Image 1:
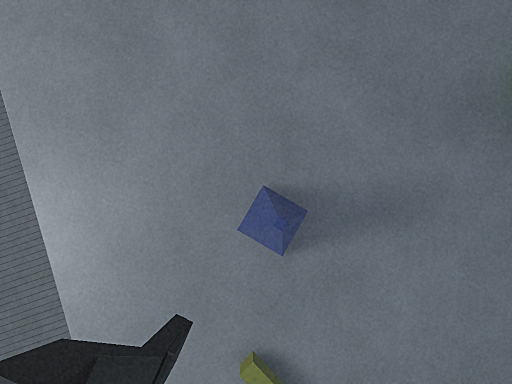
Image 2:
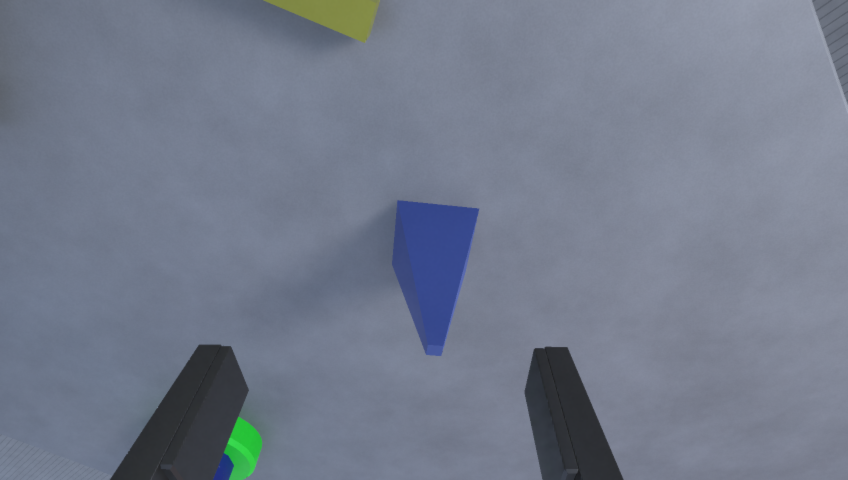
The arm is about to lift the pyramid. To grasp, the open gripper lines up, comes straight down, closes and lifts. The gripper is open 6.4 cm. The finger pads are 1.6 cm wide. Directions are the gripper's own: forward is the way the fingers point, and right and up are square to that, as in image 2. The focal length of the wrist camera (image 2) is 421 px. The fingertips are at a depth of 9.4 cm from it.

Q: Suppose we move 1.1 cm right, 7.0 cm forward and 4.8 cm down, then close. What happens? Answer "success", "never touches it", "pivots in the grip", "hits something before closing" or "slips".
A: success
